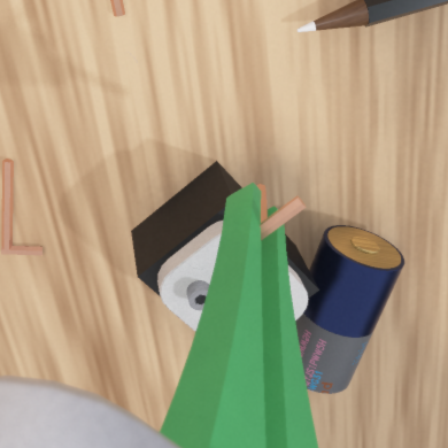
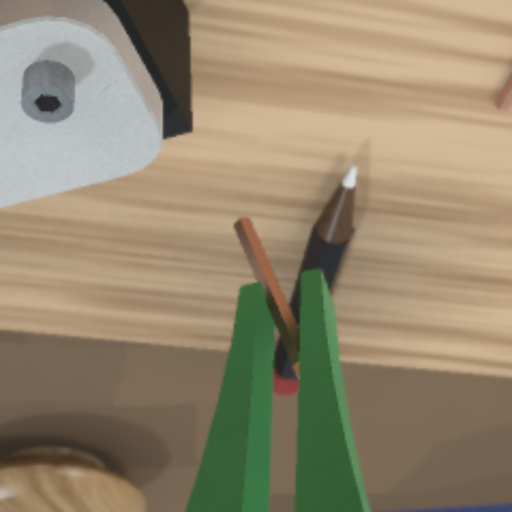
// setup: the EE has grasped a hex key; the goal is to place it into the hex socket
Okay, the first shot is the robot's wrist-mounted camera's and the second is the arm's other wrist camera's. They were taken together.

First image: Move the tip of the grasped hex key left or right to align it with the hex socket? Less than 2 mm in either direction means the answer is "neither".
Left

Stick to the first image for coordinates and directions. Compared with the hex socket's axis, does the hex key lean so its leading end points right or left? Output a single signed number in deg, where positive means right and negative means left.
9

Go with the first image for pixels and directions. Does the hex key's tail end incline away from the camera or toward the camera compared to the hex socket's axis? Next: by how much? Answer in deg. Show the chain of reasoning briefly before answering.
Leading end at [260, 189]
30 mm back along its center line: [261, 222]
If it were straight, that would be at [285, 239]
The difference has a component of 22.0 px toward the camera
At about 3.1 px/mm, that's 22.0 / 3.1 = 7.1 mm
Its tail end leans asin(7.1 / 30) = 14° that way, so its leading end points away from the camera
So: Toward, 14°

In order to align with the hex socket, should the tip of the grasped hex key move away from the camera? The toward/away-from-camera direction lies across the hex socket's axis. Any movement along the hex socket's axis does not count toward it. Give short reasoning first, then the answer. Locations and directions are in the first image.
The first image: leading end at [260, 189], hex socket at [201, 300]
The second image: leading end at [242, 223], hex socket at [47, 104]
Let g be the gap along the axis, d the offset away from the first image's camera, and s the offset to the right in the first image
s ≈ 29.9 mm
In the first image it looks -28.1 mm out along the axis: 0.61 g + 0.79 d - 0.08 s = -28.1
In the second image it looks 36.4 mm across the axis (right is positive): -0.99 d + 0.13 s = 36.4
Solving: g = 0.4 mm, d = -32.8 mm
So: Yes
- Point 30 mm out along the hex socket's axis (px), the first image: [217, 360]
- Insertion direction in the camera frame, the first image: [-0.18, -0.49, 0.85]
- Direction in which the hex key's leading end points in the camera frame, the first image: [0.04, -0.33, 0.94]
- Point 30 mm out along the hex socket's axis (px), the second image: [37, 257]
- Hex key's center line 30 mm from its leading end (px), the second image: [294, 343]
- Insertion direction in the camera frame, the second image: [-0.04, -0.84, 0.54]
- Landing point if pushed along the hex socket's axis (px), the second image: [242, 220]
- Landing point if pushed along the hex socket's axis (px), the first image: [260, 188]
